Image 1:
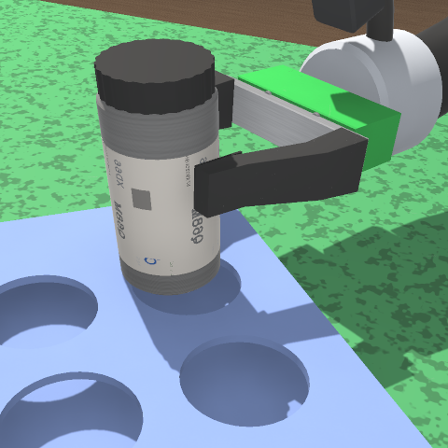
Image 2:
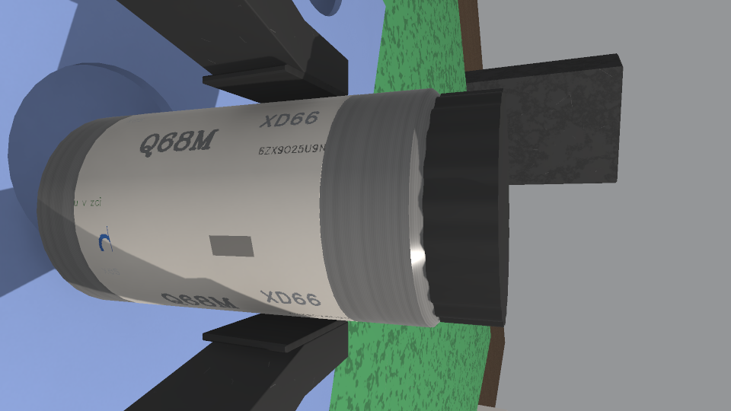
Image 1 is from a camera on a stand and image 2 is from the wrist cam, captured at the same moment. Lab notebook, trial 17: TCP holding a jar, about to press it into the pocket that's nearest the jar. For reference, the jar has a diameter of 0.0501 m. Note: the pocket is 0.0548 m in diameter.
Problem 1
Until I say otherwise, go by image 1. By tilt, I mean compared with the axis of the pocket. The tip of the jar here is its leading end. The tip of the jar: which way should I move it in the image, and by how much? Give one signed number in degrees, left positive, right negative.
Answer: 3°
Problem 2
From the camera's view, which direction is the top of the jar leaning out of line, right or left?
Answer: Left
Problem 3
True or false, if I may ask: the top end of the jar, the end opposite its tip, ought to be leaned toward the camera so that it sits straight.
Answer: False
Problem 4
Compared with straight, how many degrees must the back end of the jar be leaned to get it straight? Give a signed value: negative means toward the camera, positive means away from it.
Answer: +3°
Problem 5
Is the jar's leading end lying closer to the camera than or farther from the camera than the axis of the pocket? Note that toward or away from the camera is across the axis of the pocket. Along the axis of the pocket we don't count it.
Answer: farther
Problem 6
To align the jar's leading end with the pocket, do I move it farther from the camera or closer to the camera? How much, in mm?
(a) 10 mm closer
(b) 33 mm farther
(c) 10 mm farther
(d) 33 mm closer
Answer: a
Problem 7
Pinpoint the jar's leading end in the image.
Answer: (171, 266)
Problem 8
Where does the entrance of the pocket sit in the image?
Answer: (186, 280)
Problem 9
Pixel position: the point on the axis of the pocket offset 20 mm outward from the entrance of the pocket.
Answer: (187, 246)
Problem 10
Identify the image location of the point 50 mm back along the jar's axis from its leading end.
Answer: (164, 177)
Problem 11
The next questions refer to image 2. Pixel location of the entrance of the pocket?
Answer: (116, 164)
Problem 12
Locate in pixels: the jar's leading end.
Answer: (122, 208)
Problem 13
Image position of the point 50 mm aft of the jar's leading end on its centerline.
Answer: (280, 208)
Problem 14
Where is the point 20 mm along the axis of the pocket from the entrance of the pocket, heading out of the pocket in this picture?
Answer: (169, 161)
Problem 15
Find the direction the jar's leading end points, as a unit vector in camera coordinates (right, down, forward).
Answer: [-0.94, 0.00, 0.33]
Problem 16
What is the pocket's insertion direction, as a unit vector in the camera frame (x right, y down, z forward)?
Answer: [-0.92, 0.00, 0.40]
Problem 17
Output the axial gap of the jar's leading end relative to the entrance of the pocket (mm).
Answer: 2 mm
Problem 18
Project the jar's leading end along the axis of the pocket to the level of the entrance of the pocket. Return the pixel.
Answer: (117, 208)
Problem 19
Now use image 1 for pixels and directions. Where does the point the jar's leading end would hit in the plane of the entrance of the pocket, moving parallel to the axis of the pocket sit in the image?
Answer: (171, 269)
